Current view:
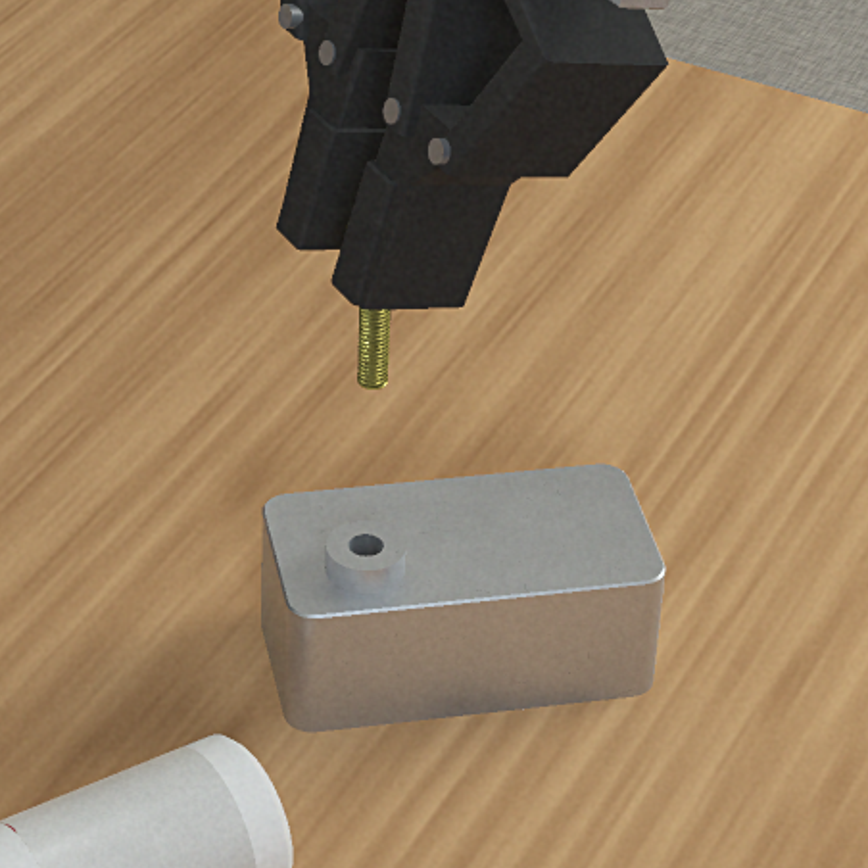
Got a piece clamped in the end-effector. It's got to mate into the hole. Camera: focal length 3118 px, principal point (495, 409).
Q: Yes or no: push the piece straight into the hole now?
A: Yes. It's lined up and straight, so push it straight in.
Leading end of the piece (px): (372, 381)
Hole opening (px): (366, 545)
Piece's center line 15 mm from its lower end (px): (374, 317)
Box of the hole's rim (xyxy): [348, 534, 383, 556]
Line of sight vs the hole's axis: 51 degrees
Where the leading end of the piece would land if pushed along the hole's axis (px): (366, 545)
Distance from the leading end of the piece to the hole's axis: 0.2 mm
